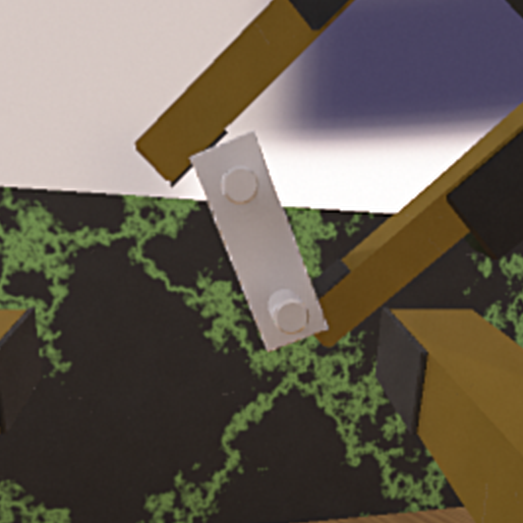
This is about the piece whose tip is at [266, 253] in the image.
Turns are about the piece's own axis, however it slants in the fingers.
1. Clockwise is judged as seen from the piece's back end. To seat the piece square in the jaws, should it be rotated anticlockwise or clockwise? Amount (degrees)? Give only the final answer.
21° clockwise
